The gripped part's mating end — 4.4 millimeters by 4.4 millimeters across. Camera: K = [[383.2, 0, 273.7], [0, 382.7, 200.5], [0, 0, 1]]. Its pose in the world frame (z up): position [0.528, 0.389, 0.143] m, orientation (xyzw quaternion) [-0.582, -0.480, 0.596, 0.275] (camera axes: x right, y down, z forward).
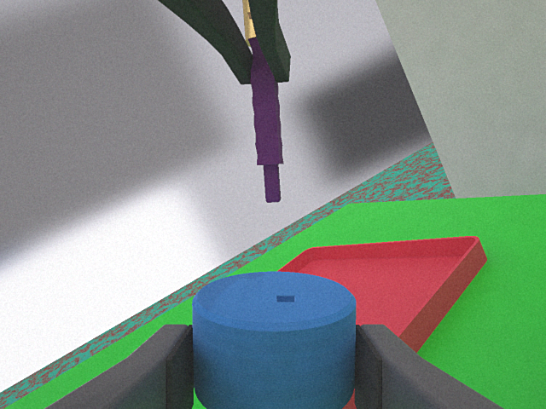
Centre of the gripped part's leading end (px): x=273, y=201
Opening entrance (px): x=286, y=298
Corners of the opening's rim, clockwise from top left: x=276, y=295, x=294, y=295, x=295, y=301, x=277, y=301
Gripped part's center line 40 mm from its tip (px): x=264, y=73
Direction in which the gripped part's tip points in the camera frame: [0.07, 0.99, 0.08]
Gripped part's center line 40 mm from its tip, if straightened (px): x=273, y=72
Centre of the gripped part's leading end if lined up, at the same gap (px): x=286, y=209
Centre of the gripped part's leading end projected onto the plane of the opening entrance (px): x=273, y=277

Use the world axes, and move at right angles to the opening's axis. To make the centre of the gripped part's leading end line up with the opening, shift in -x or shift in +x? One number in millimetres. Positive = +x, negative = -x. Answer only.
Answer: 19.0

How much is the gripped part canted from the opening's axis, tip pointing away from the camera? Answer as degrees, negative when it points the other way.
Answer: -1

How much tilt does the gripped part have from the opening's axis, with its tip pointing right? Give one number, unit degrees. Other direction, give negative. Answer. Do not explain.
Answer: 4

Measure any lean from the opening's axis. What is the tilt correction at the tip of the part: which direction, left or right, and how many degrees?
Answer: Left, 4°

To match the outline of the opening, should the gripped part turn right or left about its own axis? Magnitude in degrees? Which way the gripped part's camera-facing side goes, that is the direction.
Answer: Hard to tell from this view: somewhere between 17° left and 17° right. I'd look again from closer, or from another side.

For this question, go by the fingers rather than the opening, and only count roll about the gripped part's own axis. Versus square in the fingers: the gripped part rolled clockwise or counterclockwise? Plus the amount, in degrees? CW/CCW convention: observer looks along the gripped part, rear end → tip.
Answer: Can't tell exactly from this view: somewhere between 5° clockwise and 29° counterclockwise. I'd look again from closer, or from another side.

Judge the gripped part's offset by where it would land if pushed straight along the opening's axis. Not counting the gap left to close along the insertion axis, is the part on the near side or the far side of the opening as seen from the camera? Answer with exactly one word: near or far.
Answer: far

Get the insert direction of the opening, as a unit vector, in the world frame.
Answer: [0.14, -0.41, -0.90]

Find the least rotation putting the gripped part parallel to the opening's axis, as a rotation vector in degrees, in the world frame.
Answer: [-4, 0, 0]

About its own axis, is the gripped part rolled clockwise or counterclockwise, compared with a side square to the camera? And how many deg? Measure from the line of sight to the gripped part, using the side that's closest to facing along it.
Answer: Unclear from this view: probably between 23° clockwise and 12° counterclockwise. I'd look again from closer, or from another side.

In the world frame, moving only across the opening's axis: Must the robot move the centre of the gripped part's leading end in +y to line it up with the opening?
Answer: Yes

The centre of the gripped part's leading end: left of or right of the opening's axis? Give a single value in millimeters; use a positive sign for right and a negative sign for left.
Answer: -3.7

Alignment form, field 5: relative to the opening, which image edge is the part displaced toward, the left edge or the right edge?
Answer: Left edge
